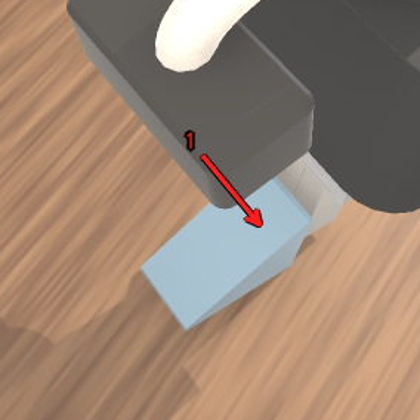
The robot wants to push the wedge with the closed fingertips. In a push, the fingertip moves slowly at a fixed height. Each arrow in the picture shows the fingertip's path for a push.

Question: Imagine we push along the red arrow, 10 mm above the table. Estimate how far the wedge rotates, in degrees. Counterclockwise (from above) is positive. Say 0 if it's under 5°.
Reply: -28

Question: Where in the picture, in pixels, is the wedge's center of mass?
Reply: (235, 243)

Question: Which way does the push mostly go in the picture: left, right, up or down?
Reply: down

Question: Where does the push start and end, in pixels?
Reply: From (203, 156) to (259, 224)
